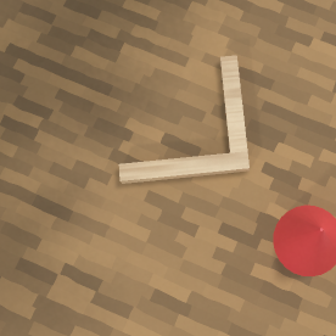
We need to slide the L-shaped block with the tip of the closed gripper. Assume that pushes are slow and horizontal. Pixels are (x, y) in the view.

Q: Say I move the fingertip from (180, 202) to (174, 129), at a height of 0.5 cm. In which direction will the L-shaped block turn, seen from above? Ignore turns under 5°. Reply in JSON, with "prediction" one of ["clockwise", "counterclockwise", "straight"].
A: {"prediction": "clockwise"}

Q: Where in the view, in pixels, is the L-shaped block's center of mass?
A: (206, 139)

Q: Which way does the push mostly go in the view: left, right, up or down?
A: up
